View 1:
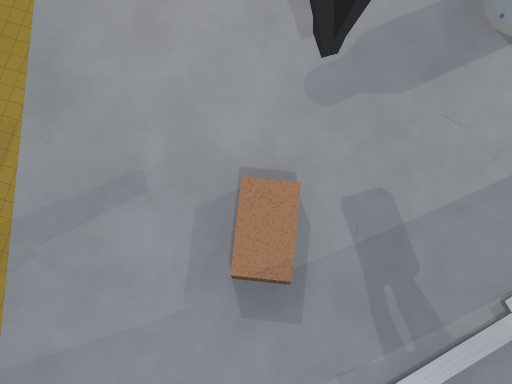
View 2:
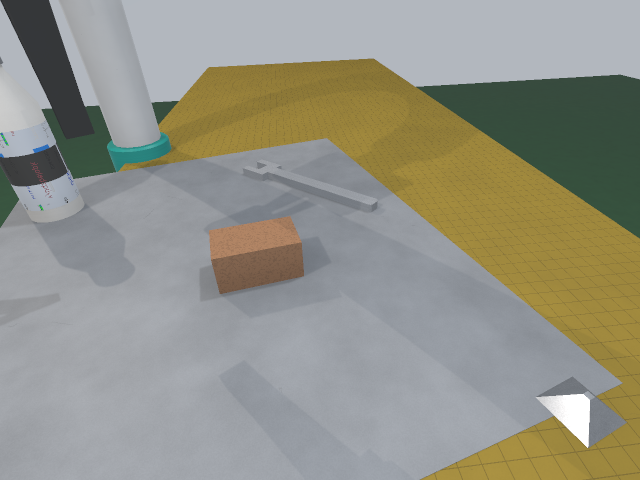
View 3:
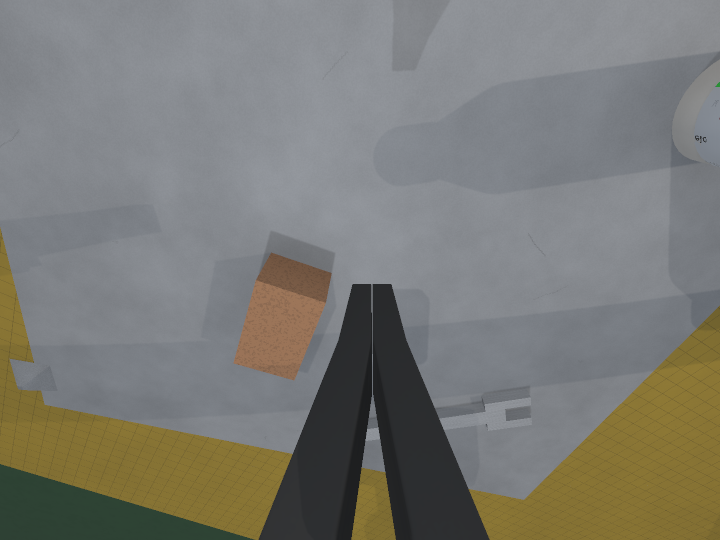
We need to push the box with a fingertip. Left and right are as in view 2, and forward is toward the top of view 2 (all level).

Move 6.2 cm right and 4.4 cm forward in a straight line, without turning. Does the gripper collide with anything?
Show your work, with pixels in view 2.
Path of the gripper's tip: (79, 134) to (188, 113)
Height above the table: 12.8 cm to 12.8 cm
Nothing is in the way.
Answer: No.
